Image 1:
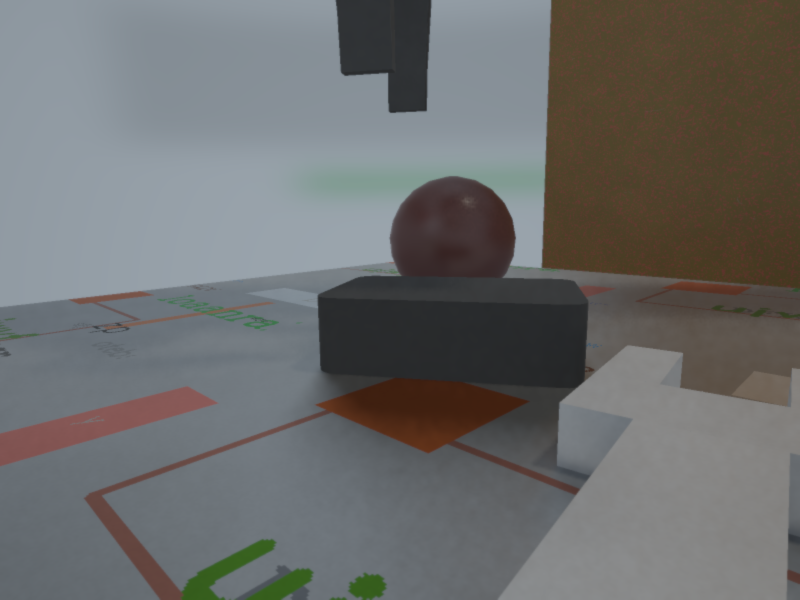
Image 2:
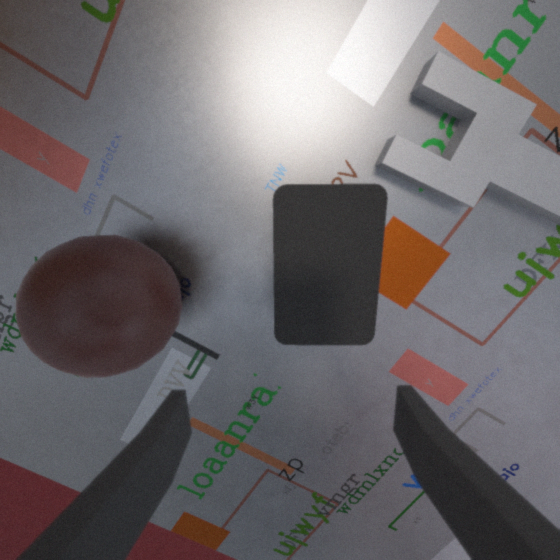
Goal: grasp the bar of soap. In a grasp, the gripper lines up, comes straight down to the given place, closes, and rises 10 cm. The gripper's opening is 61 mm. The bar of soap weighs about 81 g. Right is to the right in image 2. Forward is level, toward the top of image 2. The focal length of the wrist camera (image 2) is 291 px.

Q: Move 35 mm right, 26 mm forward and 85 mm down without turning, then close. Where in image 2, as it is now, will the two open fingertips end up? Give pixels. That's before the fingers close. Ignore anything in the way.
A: [297, 263] and [408, 260]

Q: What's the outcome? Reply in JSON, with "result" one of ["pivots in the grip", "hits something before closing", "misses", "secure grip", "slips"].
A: {"result": "hits something before closing"}
